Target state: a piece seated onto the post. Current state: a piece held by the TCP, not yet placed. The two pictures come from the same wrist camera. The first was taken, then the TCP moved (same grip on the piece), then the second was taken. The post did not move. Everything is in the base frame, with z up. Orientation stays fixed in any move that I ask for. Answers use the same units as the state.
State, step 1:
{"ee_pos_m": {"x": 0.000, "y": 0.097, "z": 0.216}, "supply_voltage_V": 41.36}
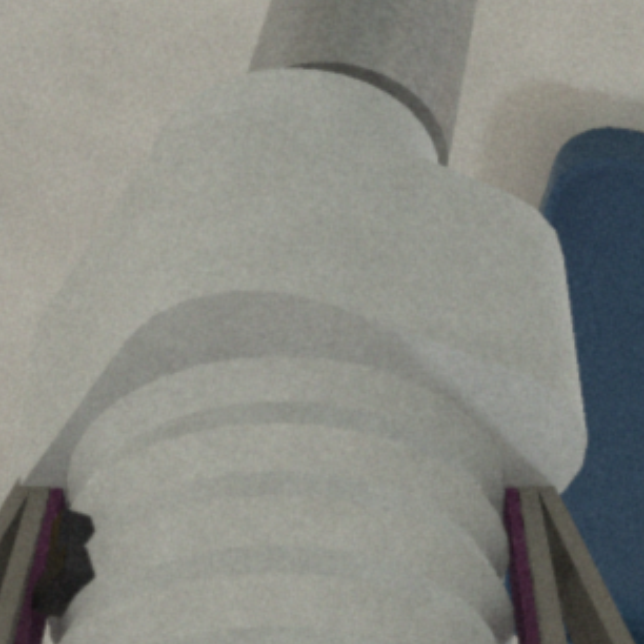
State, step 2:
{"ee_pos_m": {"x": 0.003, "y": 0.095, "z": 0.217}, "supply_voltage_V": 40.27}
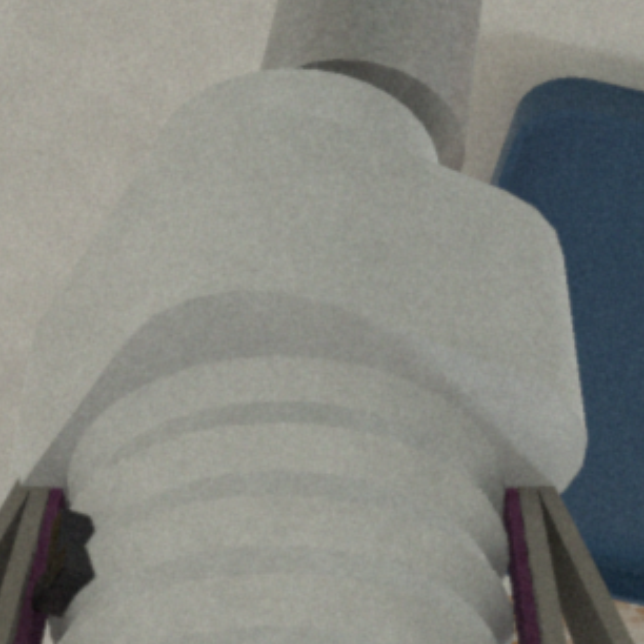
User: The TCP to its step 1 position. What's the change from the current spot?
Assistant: {"x": -0.003, "y": 0.002, "z": -0.001}
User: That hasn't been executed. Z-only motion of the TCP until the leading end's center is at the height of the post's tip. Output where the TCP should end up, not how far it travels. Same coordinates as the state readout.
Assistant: {"x": 0.003, "y": 0.095, "z": 0.211}
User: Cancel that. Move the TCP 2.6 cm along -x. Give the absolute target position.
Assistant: {"x": -0.023, "y": 0.095, "z": 0.217}
